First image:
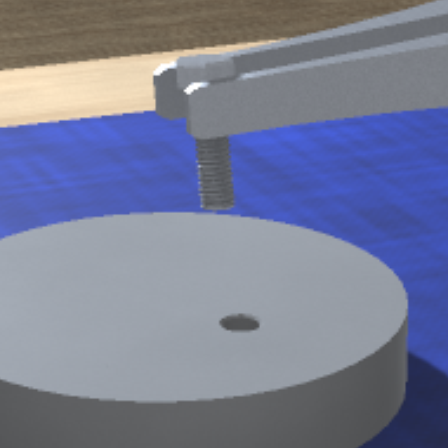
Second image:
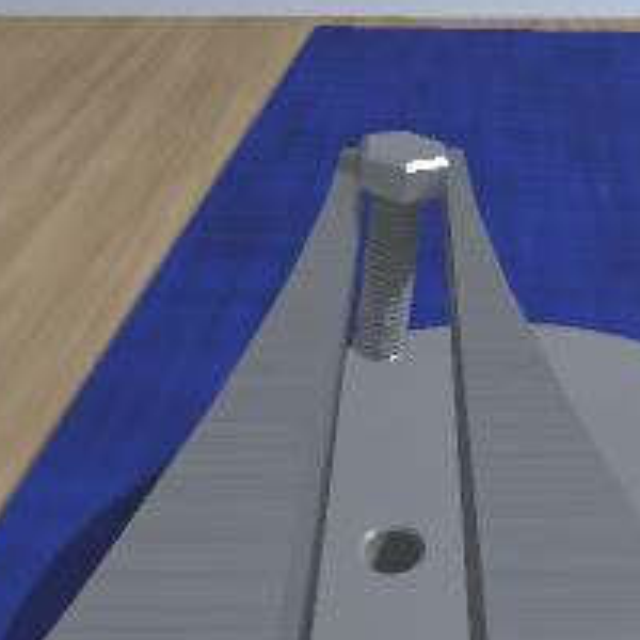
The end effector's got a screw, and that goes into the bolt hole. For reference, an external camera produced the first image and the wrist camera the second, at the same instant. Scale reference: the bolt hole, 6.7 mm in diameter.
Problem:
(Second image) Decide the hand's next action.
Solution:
Swing the screw's top 7° to the left, pivoting on its tip. Move the screw 1.4 mm to the right and 4.7 mm toward the viewer. Then guide it straight in.
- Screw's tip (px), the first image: (218, 206)
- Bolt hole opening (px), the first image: (241, 322)
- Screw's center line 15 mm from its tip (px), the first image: (209, 118)
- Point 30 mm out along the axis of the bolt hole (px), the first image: (236, 162)
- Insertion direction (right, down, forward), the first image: [-0.08, 0.87, 0.49]
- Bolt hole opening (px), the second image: (392, 548)
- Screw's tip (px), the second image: (378, 348)
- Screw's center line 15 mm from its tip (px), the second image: (394, 229)
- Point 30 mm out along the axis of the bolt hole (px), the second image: (390, 317)
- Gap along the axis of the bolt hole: 23.3 mm
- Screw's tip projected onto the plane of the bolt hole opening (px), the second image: (380, 519)
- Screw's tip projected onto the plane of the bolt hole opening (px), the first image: (222, 331)
